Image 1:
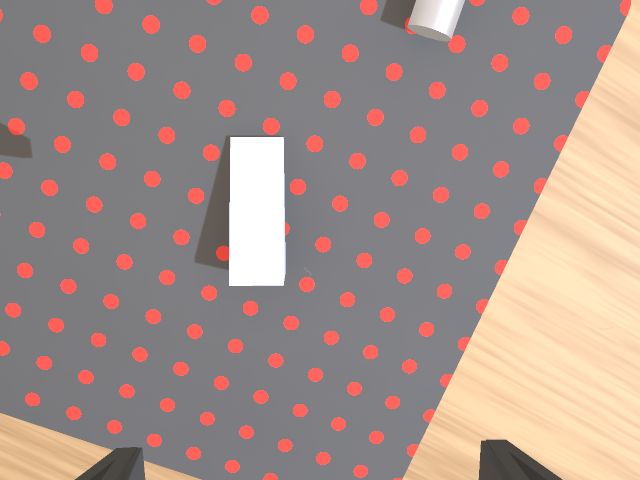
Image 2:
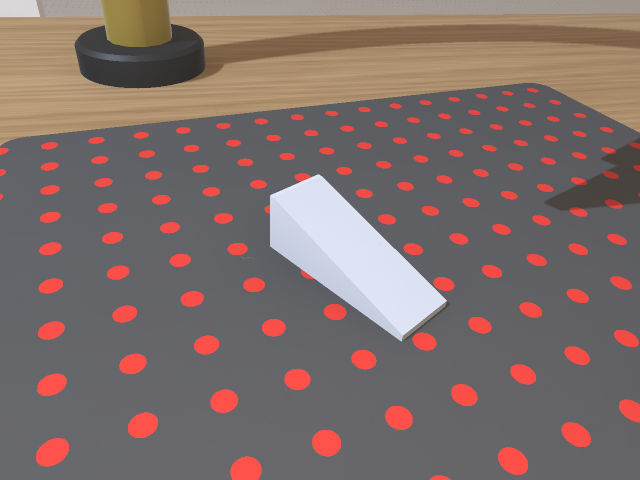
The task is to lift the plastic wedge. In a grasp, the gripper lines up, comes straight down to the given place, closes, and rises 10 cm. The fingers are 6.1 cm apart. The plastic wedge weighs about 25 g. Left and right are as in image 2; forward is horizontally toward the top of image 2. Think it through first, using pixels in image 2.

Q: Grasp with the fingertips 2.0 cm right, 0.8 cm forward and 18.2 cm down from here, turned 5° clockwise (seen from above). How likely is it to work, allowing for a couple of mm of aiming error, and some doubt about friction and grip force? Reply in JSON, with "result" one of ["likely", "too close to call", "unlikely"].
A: Open fingertips: [261, 272] and [381, 217]
Their height above the table: 1.4 cm
Way in: clear.
The fingers overlap it by 0.5 cm from their tips.
Width at the pads: 2.7 cm
Once gripped, the pads press on it head-on.
Weight: about 25 g
Center of mass: [337, 246], 0.1 cm horizontally from the middle of where it's gripped
The pads can hold that.
Answer: {"result": "likely"}
